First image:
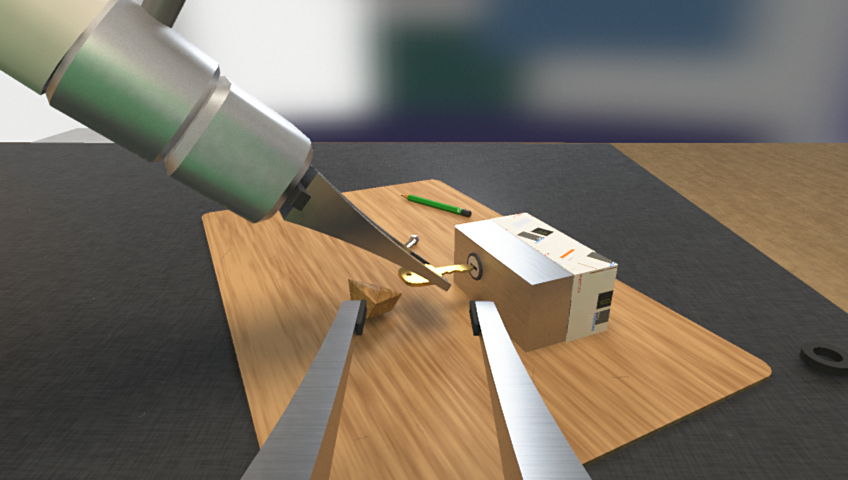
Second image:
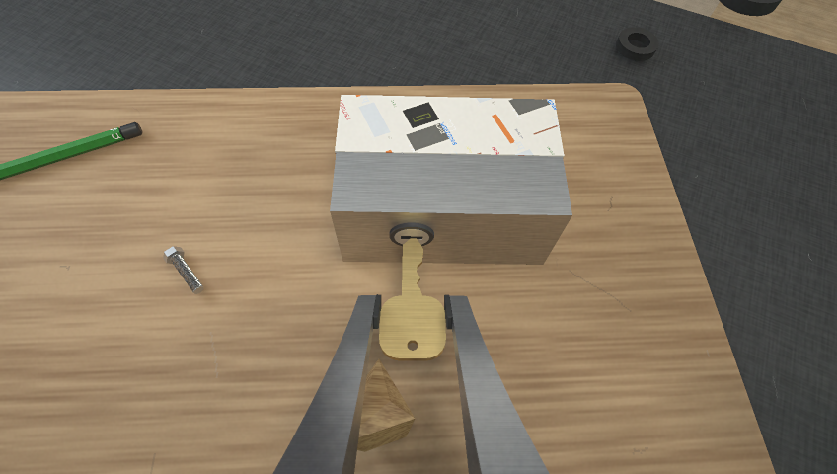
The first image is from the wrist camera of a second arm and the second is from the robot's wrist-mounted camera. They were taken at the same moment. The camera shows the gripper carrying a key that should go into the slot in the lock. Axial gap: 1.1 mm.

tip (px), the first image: (472, 267)
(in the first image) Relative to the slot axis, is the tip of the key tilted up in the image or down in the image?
down
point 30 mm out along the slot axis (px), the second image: (410, 304)
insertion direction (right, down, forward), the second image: [0.01, -0.88, 0.47]
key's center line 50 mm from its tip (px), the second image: (412, 356)
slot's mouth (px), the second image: (411, 237)
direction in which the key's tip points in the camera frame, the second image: [0.00, -0.85, 0.53]
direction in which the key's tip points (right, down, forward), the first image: [0.91, -0.11, 0.39]
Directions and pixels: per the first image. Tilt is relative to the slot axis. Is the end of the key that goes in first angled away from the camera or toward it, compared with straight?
away
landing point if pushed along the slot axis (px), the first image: (473, 267)
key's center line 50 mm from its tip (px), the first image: (403, 277)
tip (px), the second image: (413, 239)
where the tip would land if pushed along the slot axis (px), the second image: (413, 237)
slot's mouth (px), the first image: (473, 266)
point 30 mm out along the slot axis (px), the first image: (433, 275)
